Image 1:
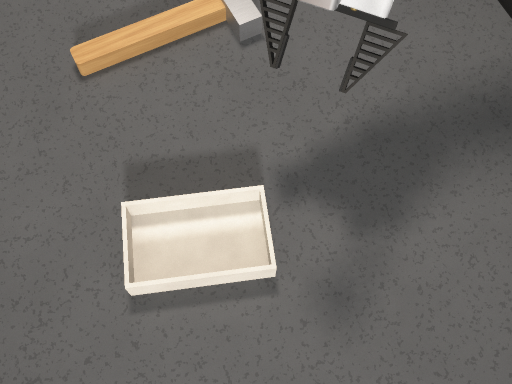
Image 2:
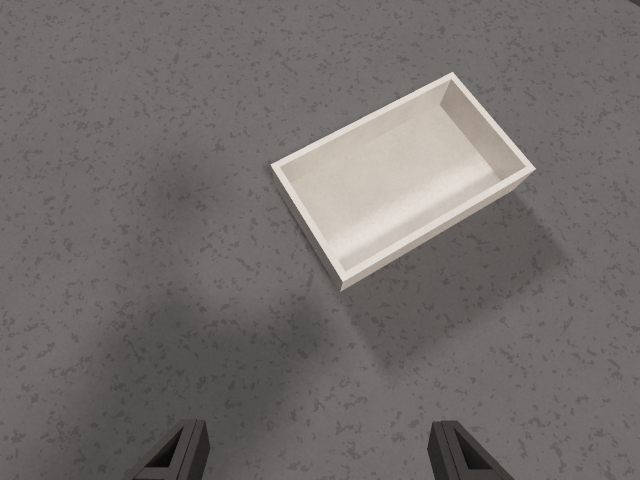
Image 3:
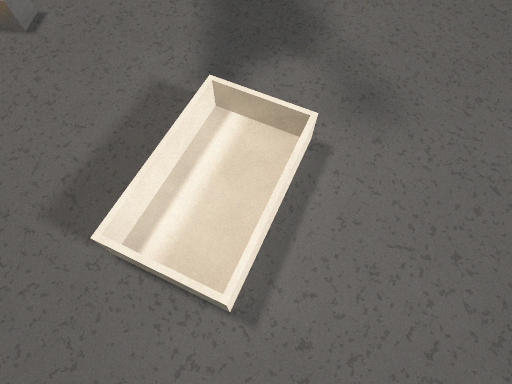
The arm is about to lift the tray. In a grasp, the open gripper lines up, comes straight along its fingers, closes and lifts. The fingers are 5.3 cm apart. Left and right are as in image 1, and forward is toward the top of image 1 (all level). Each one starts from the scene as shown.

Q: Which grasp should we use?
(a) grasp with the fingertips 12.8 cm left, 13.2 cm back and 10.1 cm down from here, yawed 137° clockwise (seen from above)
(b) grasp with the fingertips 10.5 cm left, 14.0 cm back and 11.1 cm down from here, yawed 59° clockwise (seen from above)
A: (b)
